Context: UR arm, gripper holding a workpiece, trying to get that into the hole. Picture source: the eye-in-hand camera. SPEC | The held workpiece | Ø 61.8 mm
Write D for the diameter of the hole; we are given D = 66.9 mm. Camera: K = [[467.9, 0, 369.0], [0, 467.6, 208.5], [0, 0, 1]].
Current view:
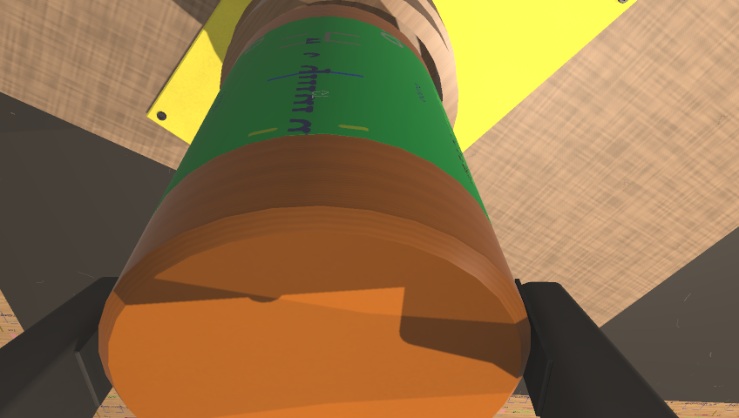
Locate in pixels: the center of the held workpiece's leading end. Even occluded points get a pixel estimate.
(332, 109)
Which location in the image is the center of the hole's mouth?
(339, 109)
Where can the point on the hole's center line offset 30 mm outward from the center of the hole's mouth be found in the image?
(334, 155)
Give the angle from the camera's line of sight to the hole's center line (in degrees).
25
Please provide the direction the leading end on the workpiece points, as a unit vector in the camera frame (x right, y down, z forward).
[-0.05, -0.59, 0.80]
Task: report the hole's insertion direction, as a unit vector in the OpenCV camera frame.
[0.00, -0.60, 0.80]
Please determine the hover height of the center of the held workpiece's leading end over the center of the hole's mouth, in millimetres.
8.5
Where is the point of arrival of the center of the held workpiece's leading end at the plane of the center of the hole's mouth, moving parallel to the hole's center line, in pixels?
(334, 98)
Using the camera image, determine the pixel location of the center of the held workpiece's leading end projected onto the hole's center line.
(338, 120)
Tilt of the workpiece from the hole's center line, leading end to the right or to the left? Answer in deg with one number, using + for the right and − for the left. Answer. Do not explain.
-2
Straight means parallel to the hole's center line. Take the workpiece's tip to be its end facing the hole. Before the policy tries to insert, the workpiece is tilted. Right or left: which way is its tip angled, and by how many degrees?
Left, 2 degrees
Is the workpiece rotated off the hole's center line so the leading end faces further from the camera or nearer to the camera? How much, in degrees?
1° further
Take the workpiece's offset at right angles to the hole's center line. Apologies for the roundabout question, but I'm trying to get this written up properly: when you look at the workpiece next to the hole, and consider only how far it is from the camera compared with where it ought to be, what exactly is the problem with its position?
It's too close to the camera
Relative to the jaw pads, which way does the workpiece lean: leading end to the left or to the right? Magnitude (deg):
5° left
